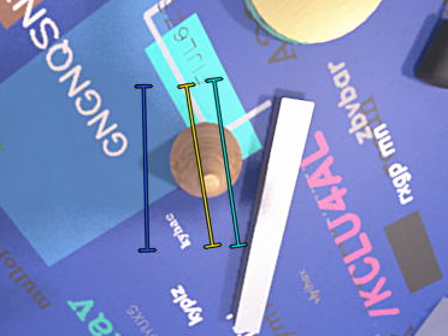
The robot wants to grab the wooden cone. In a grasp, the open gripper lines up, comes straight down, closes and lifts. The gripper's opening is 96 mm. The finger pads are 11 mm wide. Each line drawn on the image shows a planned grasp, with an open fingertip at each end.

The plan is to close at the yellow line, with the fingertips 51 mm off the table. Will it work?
Yes
